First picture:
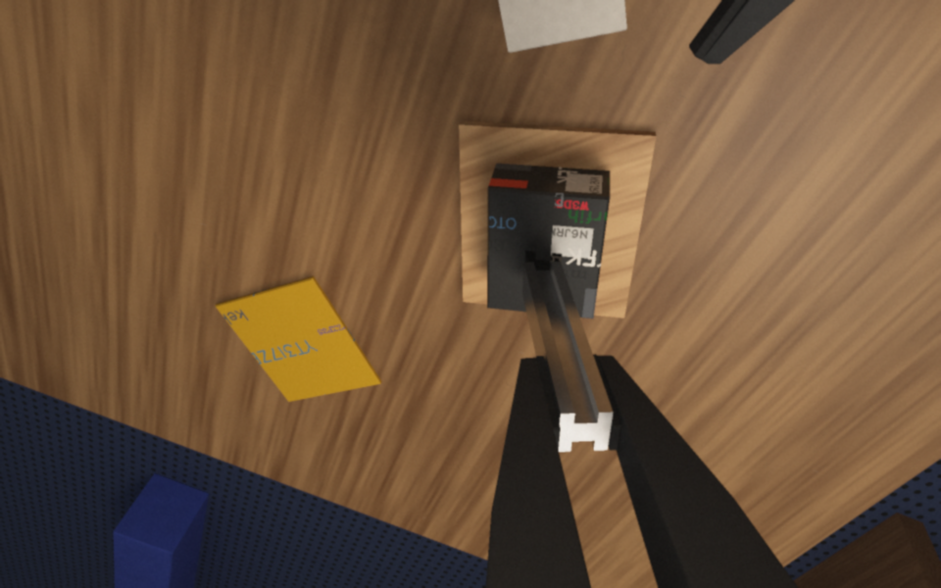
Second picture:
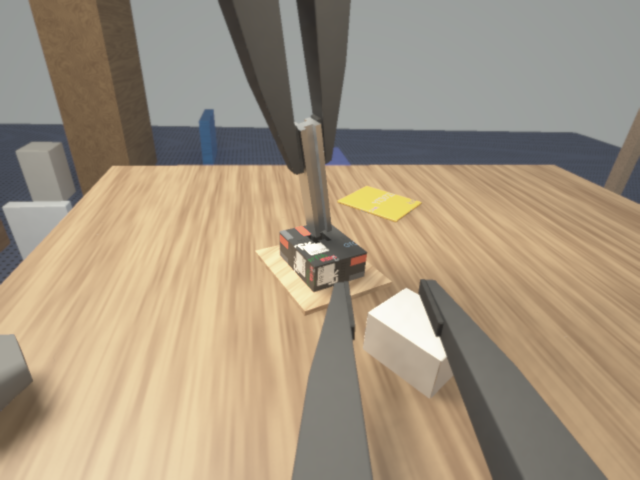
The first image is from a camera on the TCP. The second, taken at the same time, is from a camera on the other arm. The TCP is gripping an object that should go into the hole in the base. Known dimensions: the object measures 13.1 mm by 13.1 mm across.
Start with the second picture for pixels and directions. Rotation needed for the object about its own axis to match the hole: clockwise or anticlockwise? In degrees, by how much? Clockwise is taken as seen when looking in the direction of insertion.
0 deg

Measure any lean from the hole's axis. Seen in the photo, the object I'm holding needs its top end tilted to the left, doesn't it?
No

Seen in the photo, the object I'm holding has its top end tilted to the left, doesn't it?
Yes

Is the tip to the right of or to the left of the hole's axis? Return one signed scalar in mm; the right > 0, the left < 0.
0.0

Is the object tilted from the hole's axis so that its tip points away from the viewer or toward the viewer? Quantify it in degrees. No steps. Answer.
Away, 11 deg

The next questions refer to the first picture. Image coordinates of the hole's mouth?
(542, 267)

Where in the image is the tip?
(541, 277)

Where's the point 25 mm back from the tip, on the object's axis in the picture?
(552, 316)

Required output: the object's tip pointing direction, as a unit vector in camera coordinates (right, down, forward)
[-0.05, -0.53, 0.85]

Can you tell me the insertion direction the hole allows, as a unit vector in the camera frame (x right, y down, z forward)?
[0.18, -0.59, 0.79]

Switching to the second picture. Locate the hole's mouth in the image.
(319, 237)

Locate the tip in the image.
(319, 229)

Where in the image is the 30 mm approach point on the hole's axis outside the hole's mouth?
(321, 199)

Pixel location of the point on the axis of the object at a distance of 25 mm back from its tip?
(315, 200)

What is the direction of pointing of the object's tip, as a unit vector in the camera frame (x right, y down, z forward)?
[0.09, 0.76, 0.64]

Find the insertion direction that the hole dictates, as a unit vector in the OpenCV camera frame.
[-0.06, 0.87, 0.49]

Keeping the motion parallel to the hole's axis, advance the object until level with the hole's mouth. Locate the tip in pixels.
(319, 237)

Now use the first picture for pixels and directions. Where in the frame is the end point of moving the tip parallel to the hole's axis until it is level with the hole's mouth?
(542, 267)

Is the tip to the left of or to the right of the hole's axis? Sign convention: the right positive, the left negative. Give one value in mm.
0.0
